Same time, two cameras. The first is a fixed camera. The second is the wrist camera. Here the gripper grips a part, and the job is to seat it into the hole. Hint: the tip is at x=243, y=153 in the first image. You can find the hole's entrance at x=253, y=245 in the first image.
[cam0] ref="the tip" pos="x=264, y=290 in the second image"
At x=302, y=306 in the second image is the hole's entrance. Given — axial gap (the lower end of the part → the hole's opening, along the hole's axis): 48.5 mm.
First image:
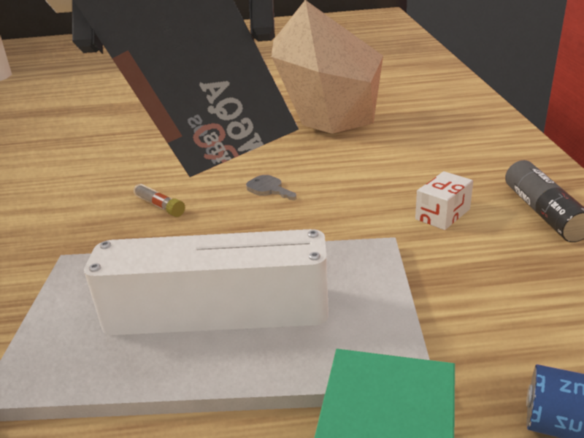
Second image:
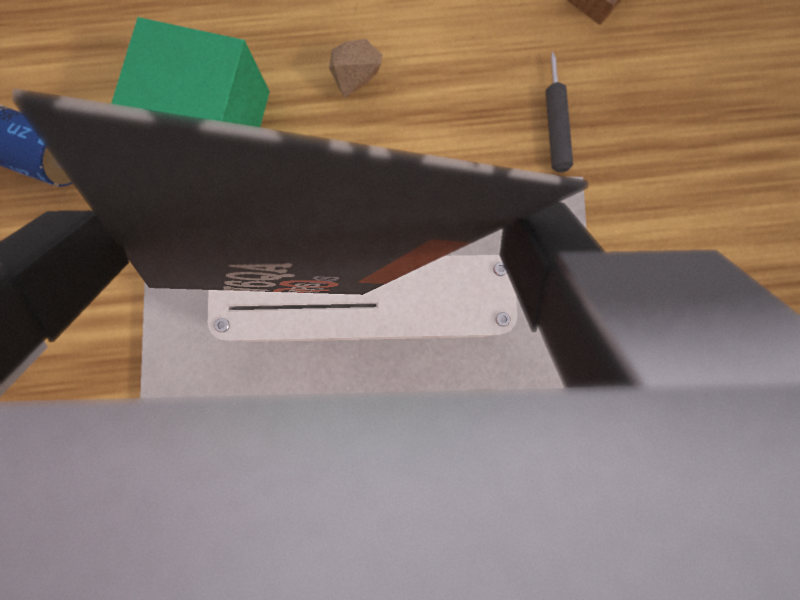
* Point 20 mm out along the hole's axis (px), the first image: x=249, y=209
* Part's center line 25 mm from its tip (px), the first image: x=215, y=105
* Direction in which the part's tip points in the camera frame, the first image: [0.43, 0.75, 0.50]
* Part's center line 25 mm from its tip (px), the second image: x=278, y=272
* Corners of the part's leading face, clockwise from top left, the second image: x=155, y=284, x=358, y=291, x=358, y=294, x=155, y=288
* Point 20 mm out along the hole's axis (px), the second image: x=289, y=301
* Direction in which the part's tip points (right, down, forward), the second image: [-0.38, 0.14, 0.92]
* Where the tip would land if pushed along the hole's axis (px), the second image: x=301, y=306
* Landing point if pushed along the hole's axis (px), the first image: x=253, y=245
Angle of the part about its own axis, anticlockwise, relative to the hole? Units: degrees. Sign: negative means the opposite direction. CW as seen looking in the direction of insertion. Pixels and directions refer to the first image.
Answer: 0
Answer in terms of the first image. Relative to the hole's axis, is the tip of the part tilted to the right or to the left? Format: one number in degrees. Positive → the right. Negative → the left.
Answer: 22
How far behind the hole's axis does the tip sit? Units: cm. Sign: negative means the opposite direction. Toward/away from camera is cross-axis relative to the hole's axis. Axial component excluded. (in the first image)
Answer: 0.01
